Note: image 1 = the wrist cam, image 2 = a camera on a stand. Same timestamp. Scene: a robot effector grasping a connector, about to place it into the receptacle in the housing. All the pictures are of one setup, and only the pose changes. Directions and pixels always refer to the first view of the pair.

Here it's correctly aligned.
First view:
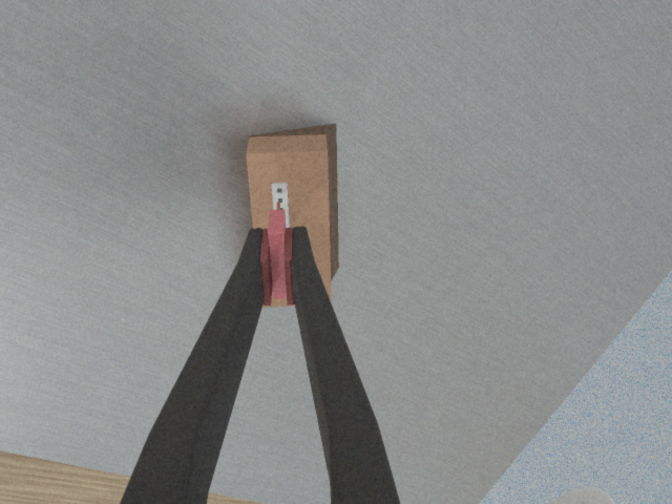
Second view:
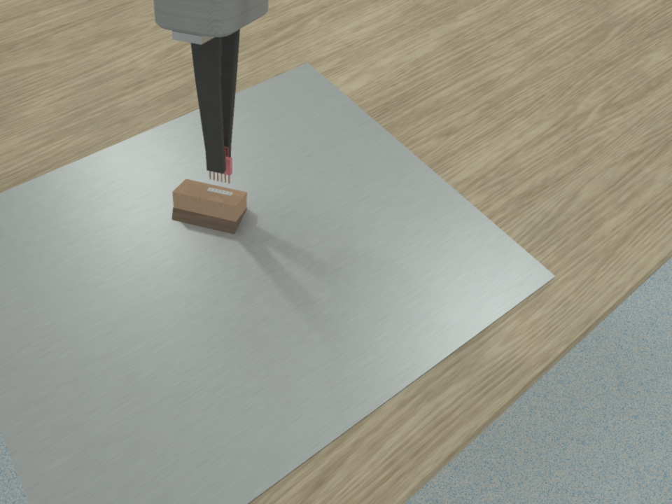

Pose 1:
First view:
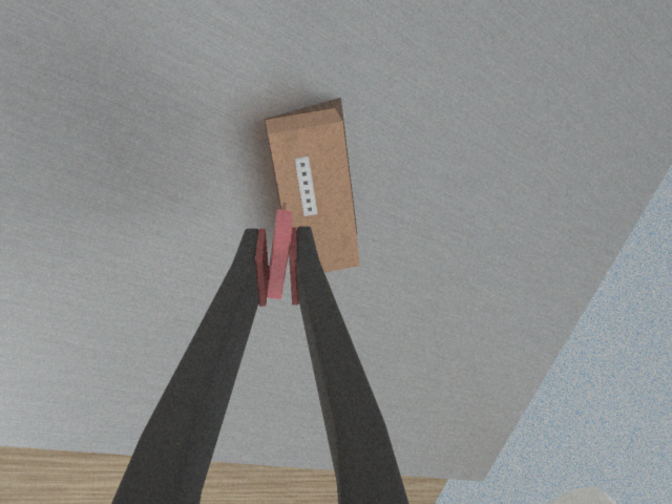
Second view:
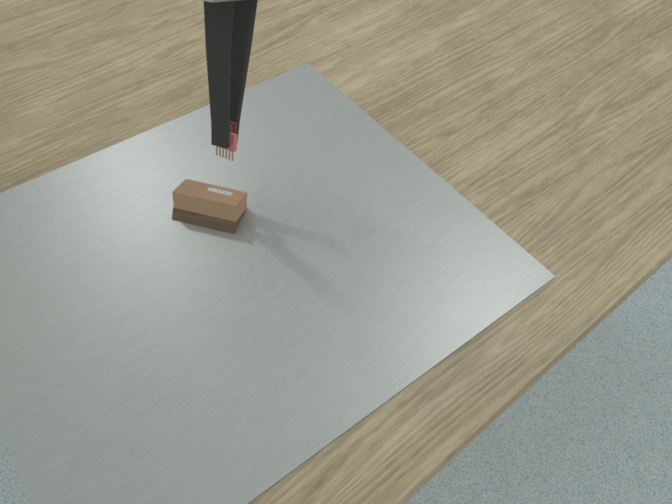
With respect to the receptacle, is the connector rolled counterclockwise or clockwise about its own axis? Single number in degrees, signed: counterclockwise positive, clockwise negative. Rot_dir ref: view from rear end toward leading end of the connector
-17
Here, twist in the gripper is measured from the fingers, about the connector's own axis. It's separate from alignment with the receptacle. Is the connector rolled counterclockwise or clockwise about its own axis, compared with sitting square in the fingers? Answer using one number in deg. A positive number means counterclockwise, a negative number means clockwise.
-11
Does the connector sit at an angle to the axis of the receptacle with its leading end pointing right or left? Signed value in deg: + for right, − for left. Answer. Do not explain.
6
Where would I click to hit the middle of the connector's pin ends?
(280,228)
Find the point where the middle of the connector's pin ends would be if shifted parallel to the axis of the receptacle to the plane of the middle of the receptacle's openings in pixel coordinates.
(274,194)
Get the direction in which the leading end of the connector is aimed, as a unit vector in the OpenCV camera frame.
[-0.05, -0.48, 0.87]

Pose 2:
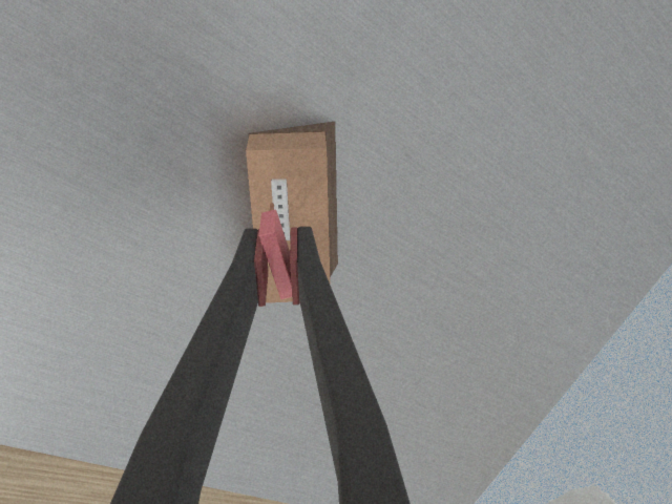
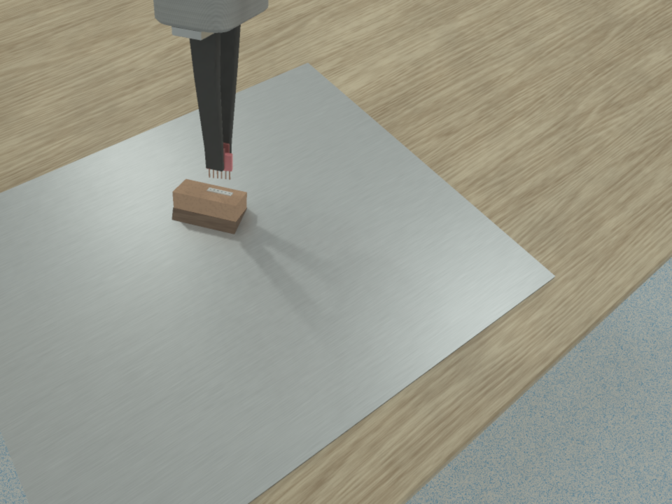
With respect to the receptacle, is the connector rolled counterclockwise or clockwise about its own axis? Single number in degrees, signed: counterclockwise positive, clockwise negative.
13
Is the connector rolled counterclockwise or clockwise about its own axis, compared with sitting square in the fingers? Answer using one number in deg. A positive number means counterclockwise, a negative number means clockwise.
13
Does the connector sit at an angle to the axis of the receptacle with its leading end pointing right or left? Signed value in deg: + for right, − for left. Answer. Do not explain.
0
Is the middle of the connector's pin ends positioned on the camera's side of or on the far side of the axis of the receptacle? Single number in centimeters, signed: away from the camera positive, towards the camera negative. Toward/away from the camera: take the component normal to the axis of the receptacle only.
-0.01
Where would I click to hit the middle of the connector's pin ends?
(280,228)
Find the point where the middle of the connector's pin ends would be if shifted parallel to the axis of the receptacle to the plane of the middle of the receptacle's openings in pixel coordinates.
(281,211)
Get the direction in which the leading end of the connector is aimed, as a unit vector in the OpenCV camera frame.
[-0.05, -0.48, 0.87]

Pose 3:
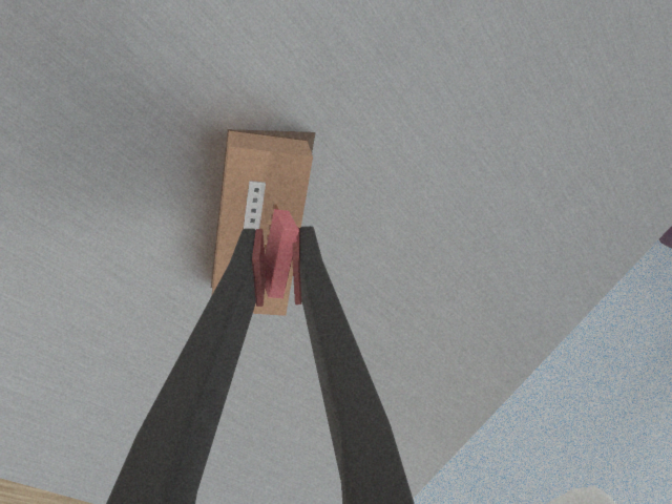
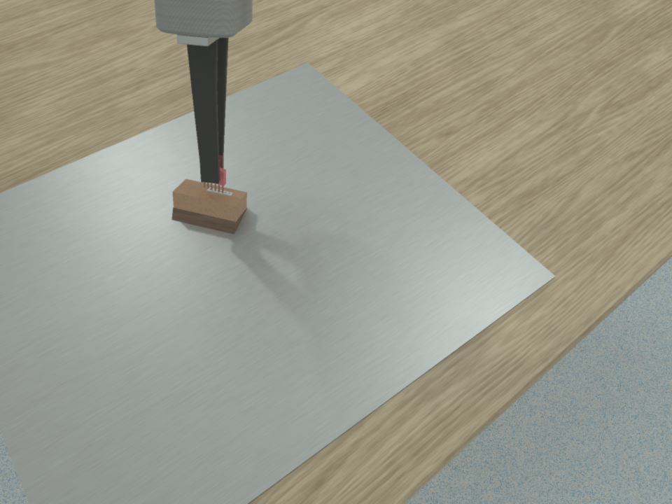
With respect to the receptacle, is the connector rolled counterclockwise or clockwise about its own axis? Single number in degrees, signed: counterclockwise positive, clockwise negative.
-4
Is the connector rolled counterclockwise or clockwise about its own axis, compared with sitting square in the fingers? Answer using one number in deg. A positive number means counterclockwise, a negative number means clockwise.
-15
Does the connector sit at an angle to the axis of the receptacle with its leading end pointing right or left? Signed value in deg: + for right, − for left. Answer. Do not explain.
-6
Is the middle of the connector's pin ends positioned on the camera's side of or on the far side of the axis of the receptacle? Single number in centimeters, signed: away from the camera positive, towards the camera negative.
0.45
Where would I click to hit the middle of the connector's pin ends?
(269,231)
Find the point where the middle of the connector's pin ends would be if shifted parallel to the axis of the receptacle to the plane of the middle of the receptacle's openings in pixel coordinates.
(268,227)
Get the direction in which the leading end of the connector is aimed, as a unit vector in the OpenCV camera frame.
[-0.26, -0.42, 0.87]

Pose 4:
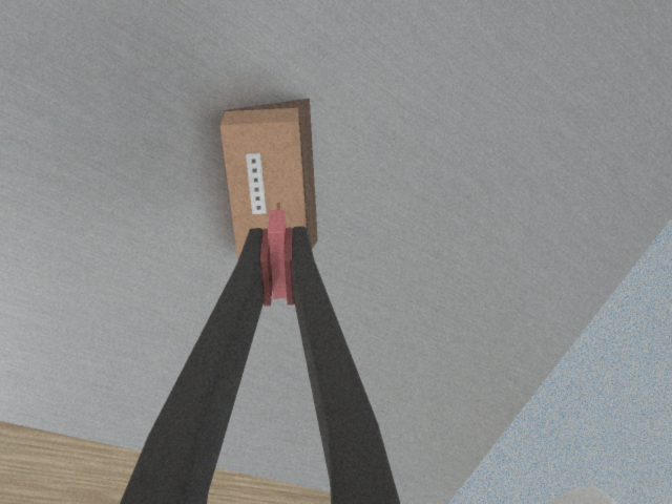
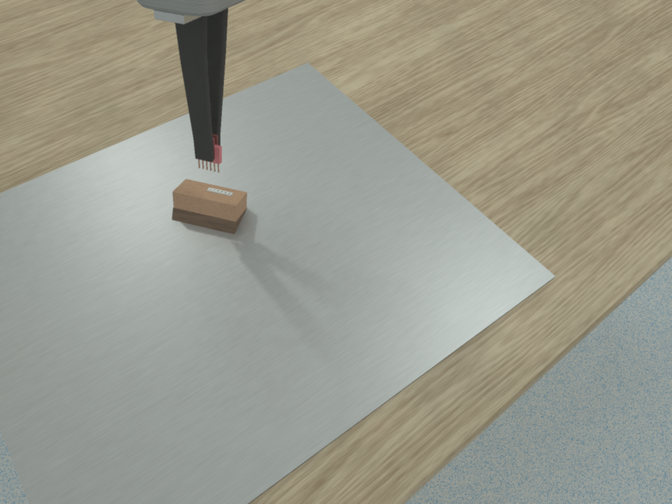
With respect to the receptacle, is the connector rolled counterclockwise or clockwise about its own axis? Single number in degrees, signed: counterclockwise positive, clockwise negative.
-1
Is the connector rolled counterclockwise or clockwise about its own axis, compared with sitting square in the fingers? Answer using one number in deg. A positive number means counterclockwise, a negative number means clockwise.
0
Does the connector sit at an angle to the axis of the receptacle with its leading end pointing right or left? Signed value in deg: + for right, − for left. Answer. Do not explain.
0
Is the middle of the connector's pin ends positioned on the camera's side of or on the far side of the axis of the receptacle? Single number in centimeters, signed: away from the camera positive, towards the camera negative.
0.41
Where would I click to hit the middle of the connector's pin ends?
(280,229)
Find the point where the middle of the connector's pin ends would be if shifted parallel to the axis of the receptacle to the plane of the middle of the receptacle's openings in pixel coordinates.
(282,199)
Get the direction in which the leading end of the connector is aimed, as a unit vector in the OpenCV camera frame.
[-0.05, -0.47, 0.88]

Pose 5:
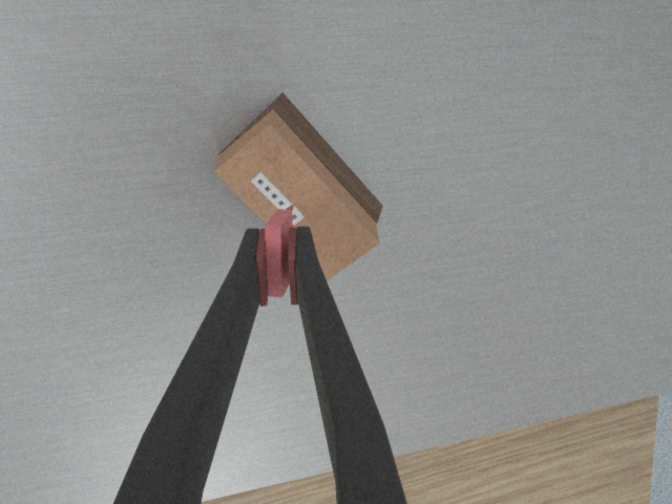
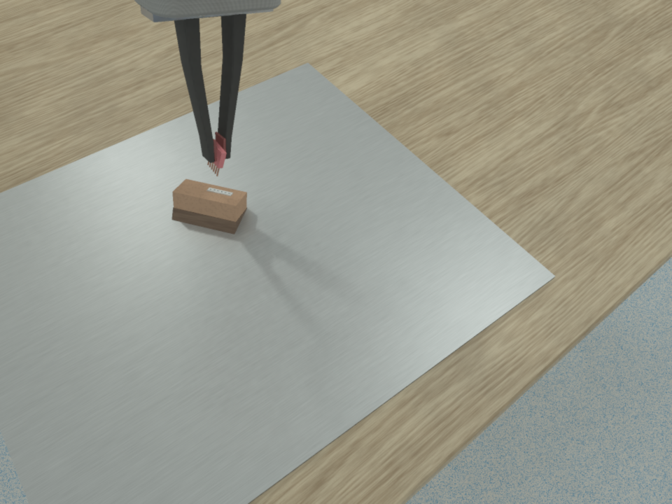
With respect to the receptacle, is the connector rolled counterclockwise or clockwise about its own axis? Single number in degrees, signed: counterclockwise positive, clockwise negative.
-40
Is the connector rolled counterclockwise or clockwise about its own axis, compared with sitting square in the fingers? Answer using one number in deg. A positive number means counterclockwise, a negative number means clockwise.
-2
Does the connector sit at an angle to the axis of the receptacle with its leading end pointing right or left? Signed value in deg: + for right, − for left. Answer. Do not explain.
11
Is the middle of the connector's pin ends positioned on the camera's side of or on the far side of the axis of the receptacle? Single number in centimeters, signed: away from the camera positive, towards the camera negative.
0.10
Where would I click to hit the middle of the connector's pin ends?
(292,232)
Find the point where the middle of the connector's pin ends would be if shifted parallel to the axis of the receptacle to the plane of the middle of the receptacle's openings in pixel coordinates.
(294,204)
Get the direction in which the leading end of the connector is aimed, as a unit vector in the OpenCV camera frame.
[0.16, -0.37, 0.91]
